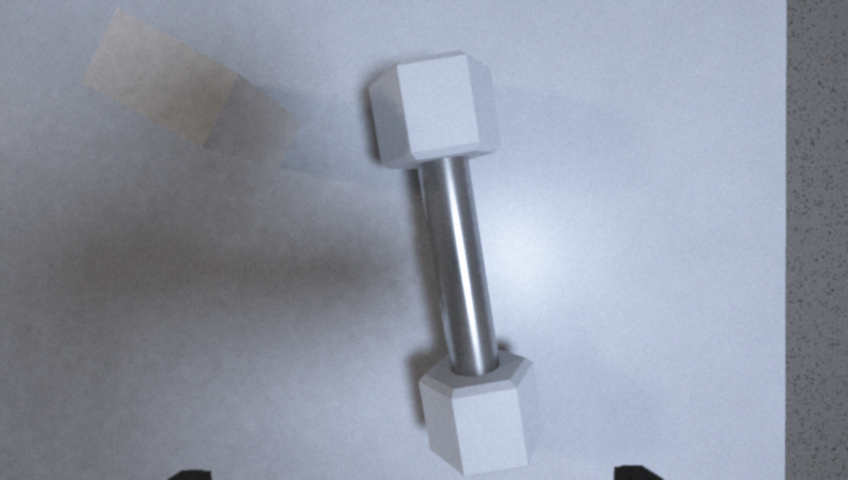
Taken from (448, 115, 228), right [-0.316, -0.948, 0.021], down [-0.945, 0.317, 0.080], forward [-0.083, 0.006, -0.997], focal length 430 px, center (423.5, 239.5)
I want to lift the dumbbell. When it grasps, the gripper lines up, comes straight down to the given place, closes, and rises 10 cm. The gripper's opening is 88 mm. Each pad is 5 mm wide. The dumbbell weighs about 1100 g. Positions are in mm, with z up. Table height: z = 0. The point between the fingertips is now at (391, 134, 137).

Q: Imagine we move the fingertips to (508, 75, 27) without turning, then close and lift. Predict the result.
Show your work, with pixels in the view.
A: Open fingertips: (358, 48) and (553, 50)
Their height above the table: 27 mm
Way in: clear.
Between the pads: nothing. They close 3 mm to the side of it.
Answer: The fingers miss it, and close on air.
